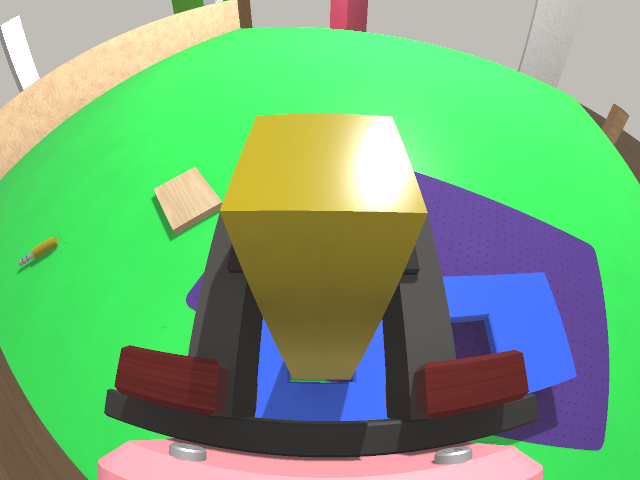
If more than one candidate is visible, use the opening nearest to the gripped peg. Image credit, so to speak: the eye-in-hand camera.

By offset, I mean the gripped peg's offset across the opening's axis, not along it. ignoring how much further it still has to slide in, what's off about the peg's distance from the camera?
it's too close
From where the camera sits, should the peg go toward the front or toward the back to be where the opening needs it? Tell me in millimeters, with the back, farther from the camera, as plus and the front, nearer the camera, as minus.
+1.0 mm
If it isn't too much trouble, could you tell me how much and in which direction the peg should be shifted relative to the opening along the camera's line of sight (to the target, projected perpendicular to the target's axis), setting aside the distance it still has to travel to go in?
1.0 mm away from the camera
